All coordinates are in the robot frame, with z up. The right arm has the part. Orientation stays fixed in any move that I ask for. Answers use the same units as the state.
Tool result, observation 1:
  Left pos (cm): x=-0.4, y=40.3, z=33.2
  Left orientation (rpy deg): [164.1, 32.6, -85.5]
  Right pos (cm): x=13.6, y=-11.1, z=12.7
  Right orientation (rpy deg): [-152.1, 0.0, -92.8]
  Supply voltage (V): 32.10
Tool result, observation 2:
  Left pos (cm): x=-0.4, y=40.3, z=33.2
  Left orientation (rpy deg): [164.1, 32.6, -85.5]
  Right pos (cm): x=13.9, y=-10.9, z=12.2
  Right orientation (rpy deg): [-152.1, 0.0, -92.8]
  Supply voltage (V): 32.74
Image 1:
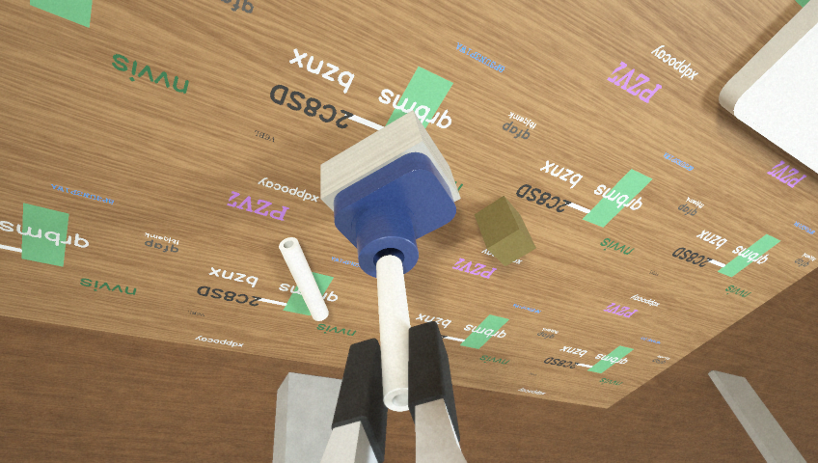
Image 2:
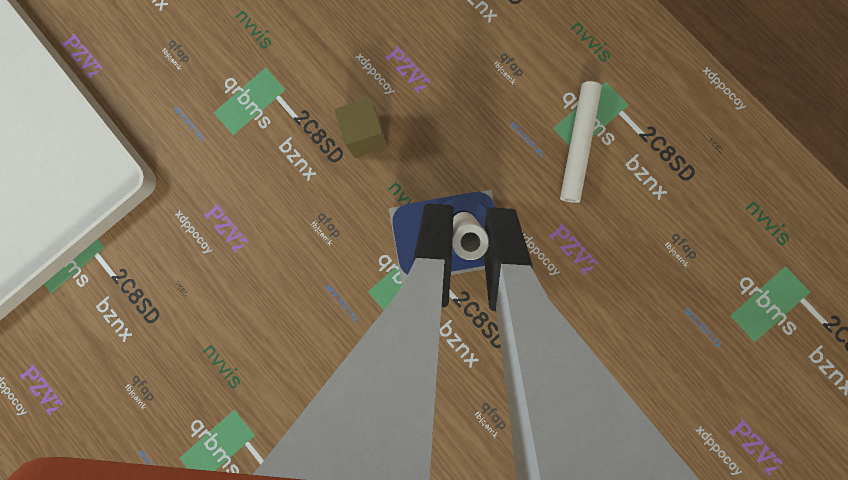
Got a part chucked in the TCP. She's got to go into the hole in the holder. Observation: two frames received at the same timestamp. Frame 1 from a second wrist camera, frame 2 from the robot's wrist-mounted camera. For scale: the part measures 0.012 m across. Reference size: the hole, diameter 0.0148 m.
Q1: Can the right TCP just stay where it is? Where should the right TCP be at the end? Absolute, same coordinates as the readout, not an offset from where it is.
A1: x=13.9, y=-10.9, z=12.2
